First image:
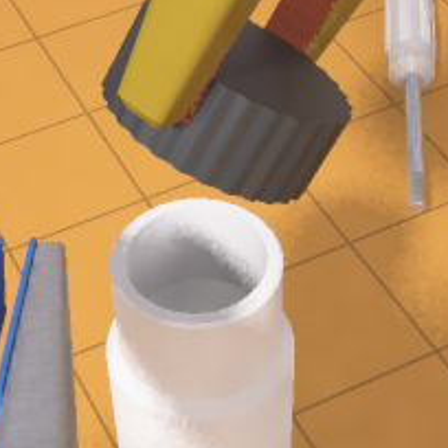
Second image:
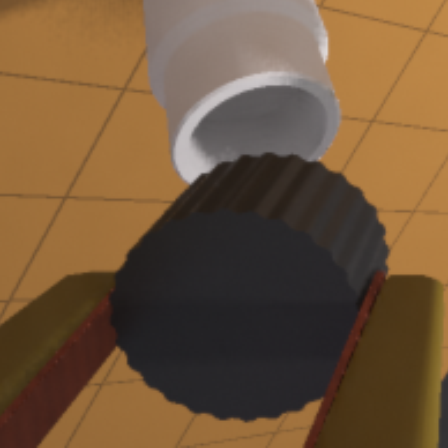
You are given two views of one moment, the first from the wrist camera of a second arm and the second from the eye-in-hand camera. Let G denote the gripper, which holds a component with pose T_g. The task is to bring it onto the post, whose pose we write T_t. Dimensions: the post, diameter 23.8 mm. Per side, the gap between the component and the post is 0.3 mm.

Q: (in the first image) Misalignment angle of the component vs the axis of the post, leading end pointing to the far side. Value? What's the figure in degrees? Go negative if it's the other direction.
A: -18
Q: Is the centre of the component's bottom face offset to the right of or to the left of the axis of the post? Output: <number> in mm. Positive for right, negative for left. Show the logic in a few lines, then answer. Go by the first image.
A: Leading end at [204, 134], post at [196, 258]
Gap along the axis ≈ 23.0 mm
Pushed straight on, it lands at [209, 258]
Its miss has a component of 13.0 px right
Scale that way ≈ 7.32 px/mm
Offset = 13.0 / 7.32 = 1.8 mm
So: 1.8
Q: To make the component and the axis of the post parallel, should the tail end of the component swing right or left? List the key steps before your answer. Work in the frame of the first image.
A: Leading end at [204, 134]
10 mm back along its center line: [243, 66]
If it were straight, that would be at [202, 71]
The difference has a component of 41.5 px right
At about 8.41 px/mm, that's 41.5 / 8.41 = 4.9 mm
Its tail end leans asin(4.9 / 10) = 29° that way, so its leading end points left
So: Left
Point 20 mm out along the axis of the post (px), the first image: [191, 152]
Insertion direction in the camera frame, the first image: [0.05, 0.69, 0.73]
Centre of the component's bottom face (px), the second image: [278, 251]
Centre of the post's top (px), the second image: [260, 137]
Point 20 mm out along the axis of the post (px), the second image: [283, 238]
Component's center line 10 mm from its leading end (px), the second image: [242, 309]
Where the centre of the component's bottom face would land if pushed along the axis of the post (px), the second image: [252, 131]
